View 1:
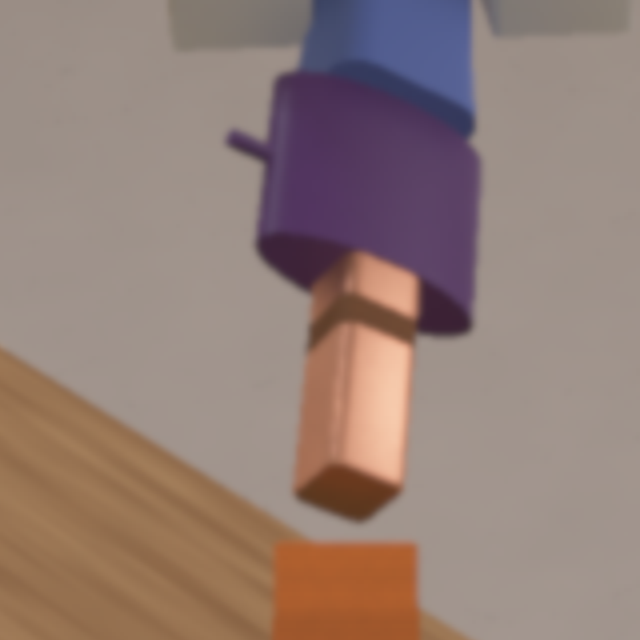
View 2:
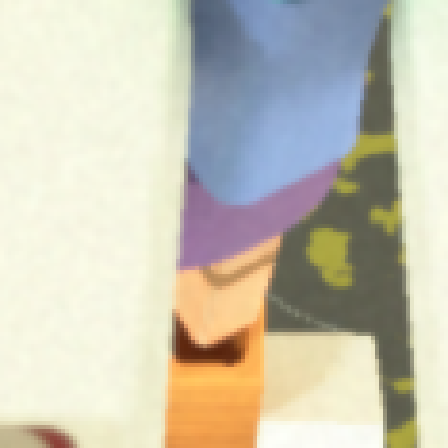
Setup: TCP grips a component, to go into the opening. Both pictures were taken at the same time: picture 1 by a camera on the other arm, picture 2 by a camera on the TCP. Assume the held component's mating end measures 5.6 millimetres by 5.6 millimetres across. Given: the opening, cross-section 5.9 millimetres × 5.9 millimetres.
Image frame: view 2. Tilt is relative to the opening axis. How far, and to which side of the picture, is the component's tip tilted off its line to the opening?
4° to the left
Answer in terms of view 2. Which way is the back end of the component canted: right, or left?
It's canted right.
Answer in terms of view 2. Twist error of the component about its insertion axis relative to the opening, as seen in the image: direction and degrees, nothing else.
counterclockwise 31°
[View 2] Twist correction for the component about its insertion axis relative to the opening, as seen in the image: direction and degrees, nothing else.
clockwise 31°
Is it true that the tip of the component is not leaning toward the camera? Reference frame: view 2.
No
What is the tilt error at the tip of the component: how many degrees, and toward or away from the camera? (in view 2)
3° toward the camera
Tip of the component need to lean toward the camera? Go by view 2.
No
